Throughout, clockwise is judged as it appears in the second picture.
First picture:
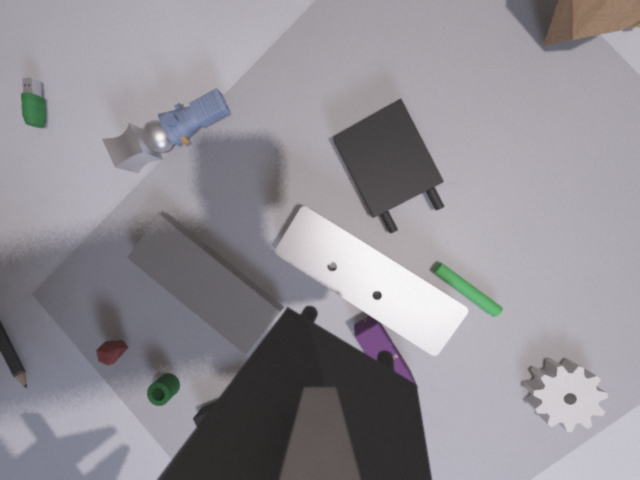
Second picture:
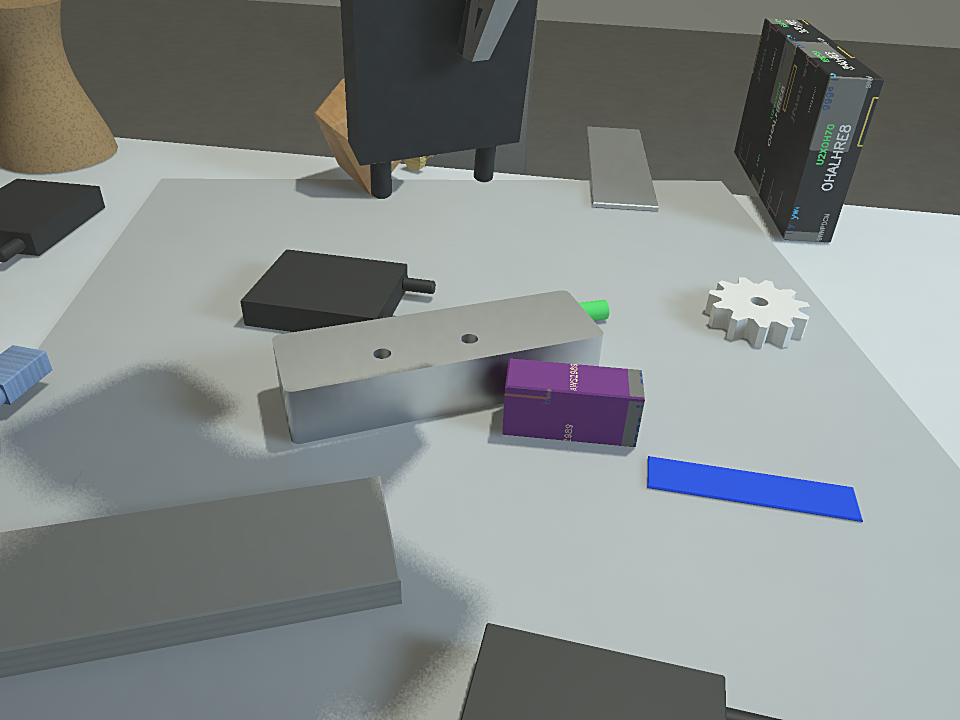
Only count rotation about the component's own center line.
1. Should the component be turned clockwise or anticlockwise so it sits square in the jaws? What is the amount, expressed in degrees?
anticlockwise, 27.5 degrees

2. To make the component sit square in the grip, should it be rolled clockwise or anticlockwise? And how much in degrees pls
anticlockwise, 27.5 degrees
